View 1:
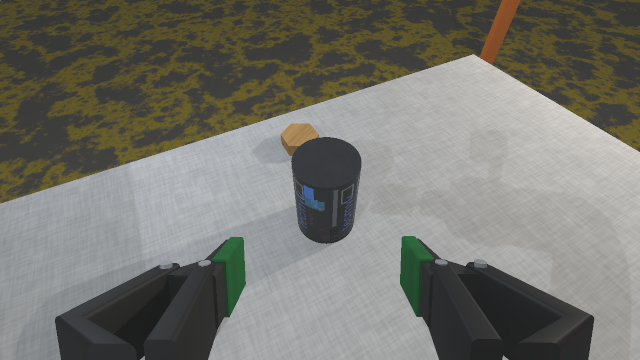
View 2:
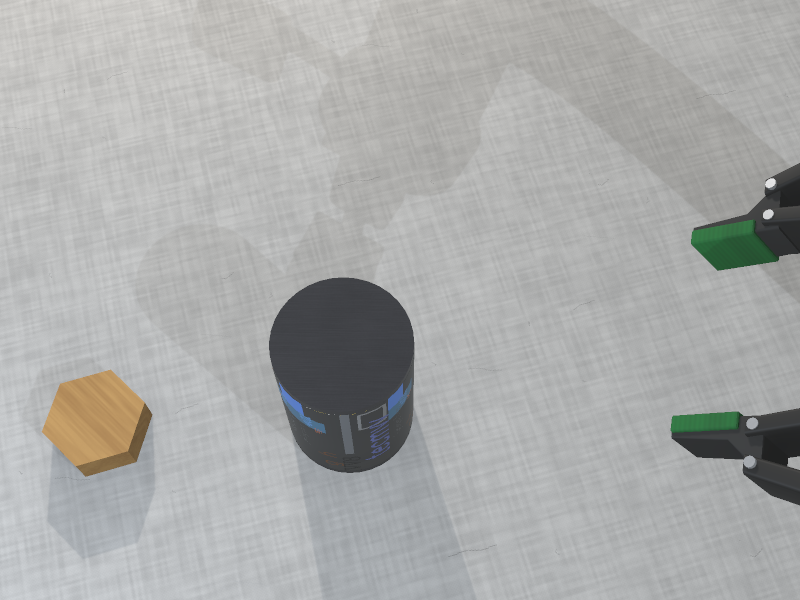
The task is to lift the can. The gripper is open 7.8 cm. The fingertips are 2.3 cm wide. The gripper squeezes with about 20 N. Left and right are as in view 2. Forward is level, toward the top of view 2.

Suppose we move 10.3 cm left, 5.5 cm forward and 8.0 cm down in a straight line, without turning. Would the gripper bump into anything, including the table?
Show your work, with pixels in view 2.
Path of the gripper's tip: (695, 339) to (442, 299)
Height above the table: 20.1 cm to 12.1 cm
Nothing is in the way.
Answer: No
